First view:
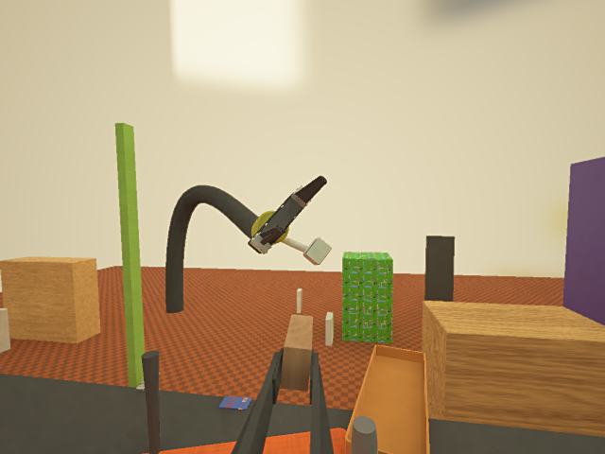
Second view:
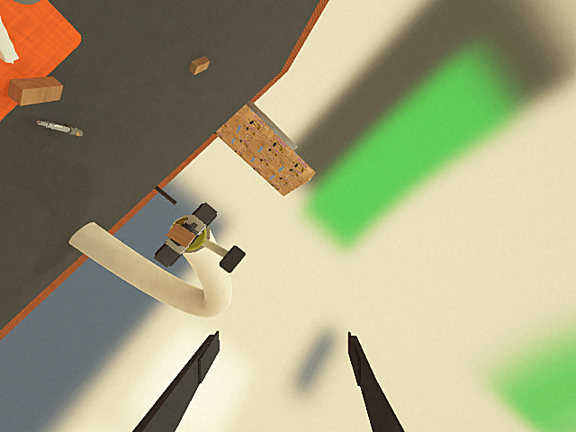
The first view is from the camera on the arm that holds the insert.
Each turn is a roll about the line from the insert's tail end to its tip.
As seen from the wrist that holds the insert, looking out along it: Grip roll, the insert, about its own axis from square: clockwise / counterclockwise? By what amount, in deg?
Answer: clockwise, 6°
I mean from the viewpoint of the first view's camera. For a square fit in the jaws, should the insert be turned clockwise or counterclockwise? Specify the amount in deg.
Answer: counterclockwise, 6°
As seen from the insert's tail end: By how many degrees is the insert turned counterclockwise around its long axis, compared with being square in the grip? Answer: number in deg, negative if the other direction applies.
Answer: -6
